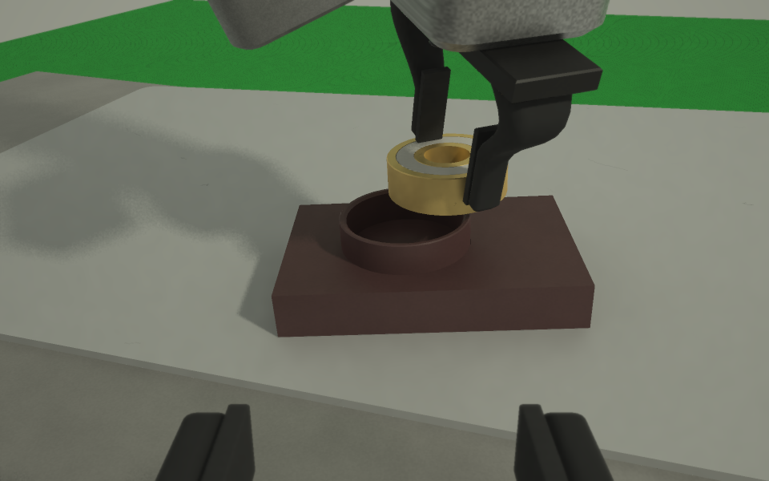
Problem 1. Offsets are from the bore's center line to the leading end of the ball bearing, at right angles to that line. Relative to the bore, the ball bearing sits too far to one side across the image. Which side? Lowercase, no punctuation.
right
